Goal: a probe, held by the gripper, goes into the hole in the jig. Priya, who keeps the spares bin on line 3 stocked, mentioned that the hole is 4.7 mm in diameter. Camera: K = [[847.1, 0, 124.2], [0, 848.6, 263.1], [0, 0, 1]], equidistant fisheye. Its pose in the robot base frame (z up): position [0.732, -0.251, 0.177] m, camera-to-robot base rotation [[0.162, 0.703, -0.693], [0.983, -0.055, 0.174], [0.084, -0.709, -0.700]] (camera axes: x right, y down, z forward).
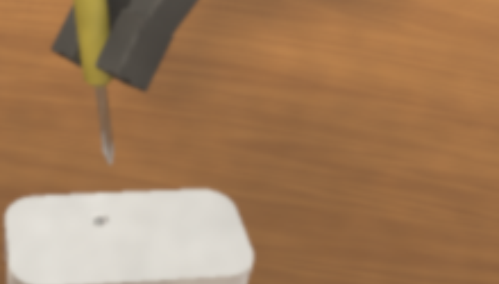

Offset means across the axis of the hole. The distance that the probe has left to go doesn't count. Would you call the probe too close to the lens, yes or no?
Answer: Yes
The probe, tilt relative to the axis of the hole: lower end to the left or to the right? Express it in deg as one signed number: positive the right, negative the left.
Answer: 11
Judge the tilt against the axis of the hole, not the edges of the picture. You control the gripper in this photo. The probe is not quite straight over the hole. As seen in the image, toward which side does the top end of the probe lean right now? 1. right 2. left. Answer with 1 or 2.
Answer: 2
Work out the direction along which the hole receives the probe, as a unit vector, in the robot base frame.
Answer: [0.00, 0.00, -1.00]
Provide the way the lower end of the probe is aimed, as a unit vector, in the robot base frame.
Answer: [0.13, 0.16, -0.98]
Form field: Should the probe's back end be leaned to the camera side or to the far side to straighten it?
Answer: The back end should be leaned 6° to the camera side.
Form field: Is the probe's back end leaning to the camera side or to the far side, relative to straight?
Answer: The back end leans 6° to the far side.
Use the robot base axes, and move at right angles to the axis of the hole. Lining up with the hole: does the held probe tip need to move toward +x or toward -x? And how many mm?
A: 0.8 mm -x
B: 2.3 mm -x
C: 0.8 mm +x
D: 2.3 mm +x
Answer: B
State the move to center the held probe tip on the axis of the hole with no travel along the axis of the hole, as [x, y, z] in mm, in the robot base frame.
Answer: [-2.3, -1.4, 0.0]
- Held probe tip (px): (110, 164)
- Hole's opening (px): (99, 219)
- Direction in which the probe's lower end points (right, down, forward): [0.10, 0.78, 0.62]
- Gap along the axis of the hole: 23.5 mm
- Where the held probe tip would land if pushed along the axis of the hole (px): (104, 224)
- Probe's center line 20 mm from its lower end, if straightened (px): (115, 108)
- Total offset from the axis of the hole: 2.7 mm
